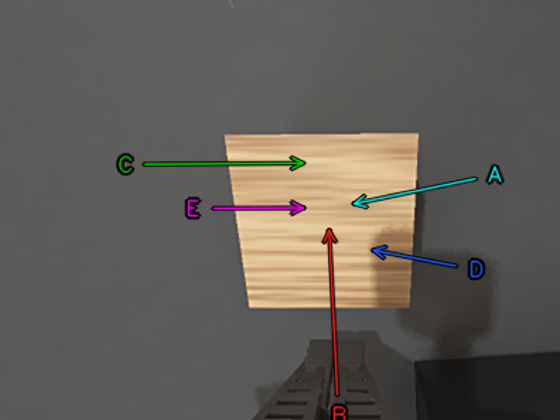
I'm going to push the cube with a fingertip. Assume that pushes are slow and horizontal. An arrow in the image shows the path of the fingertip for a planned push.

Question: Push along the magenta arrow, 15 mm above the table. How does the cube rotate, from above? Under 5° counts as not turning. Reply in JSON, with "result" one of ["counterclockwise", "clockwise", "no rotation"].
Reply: {"result": "no rotation"}
